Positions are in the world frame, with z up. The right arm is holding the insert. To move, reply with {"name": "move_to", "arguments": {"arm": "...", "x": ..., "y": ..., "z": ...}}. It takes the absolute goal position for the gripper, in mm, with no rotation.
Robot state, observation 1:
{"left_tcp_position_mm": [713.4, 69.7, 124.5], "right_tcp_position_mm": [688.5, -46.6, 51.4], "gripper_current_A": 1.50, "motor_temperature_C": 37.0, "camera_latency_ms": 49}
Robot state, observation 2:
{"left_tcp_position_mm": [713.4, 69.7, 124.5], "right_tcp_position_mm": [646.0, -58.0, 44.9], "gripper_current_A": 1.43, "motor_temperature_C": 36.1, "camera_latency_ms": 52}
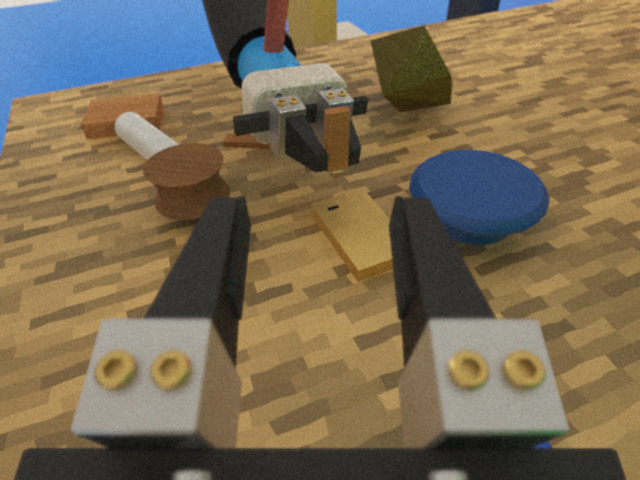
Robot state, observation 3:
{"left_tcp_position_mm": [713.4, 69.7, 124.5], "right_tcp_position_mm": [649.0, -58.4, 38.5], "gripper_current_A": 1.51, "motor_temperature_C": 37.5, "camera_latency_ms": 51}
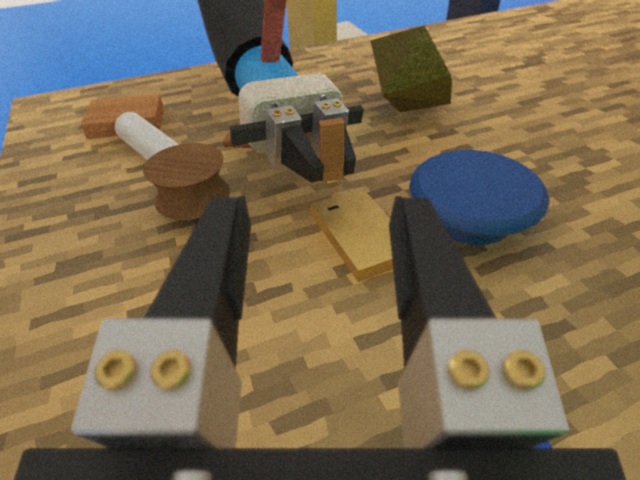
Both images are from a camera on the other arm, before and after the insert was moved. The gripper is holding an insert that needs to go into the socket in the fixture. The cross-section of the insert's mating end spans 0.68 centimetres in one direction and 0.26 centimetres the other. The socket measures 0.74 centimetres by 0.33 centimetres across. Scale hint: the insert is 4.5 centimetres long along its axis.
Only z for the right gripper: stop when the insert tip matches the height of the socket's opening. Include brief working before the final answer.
Now at [649.0, -58.4, 38.5]
Move by [0.0, 0.0, -15.2]
x: 649.0 + 0.0 = 649.0
y: -58.4 + 0.0 = -58.4
z: 38.5 - 15.2 = 23.3
Answer: {"name": "move_to", "arguments": {"arm": "right", "x": 649.0, "y": -58.4, "z": 23.3}}
